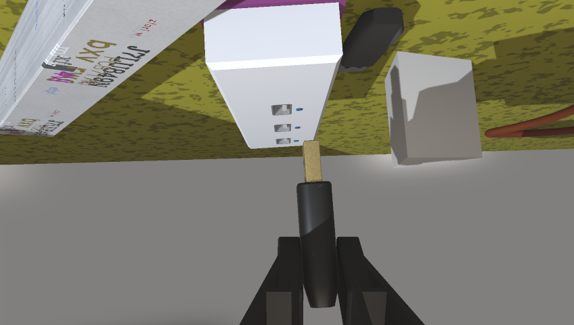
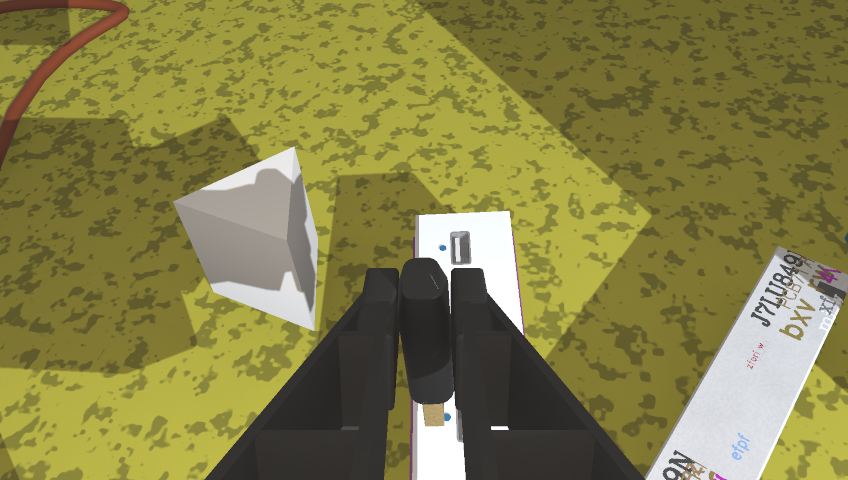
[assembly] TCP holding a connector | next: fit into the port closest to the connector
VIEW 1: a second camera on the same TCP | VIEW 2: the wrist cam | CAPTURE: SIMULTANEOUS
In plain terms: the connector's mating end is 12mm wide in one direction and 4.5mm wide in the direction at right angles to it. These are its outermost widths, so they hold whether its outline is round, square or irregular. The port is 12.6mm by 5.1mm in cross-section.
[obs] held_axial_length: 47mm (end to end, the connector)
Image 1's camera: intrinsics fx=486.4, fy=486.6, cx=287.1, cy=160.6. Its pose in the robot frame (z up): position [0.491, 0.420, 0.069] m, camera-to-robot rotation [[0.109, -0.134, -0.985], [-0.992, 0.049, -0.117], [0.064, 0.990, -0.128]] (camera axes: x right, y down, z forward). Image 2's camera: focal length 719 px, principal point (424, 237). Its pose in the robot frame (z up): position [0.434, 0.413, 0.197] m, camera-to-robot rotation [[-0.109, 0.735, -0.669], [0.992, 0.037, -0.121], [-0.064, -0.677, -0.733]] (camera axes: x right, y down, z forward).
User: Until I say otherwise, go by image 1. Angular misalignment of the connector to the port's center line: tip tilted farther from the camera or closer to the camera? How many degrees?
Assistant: 0 deg

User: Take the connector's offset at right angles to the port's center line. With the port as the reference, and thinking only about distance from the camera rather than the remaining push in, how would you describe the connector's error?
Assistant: Closer to the camera than the target

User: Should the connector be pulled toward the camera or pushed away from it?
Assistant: pushed

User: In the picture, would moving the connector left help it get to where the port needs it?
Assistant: Yes

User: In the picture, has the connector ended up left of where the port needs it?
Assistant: No

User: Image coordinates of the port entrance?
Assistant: (281, 109)

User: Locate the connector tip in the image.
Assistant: (310, 143)

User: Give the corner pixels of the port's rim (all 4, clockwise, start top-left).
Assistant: (272, 105), (290, 104), (289, 114), (274, 115)

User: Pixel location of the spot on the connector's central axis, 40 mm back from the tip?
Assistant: (320, 280)

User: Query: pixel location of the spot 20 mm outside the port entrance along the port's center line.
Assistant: (285, 175)

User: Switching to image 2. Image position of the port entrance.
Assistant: (468, 417)

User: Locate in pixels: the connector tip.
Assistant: (434, 403)

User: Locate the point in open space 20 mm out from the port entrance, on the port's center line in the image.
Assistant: (466, 373)

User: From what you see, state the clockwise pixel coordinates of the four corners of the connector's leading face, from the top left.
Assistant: (425, 381), (443, 381), (444, 426), (425, 427)

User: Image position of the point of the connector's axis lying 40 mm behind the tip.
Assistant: (423, 299)

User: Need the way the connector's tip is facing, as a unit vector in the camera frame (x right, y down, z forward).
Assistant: [0.06, 0.68, 0.73]

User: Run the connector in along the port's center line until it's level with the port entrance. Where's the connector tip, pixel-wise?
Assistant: (437, 426)

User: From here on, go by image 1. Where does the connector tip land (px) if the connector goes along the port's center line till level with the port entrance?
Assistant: (307, 106)
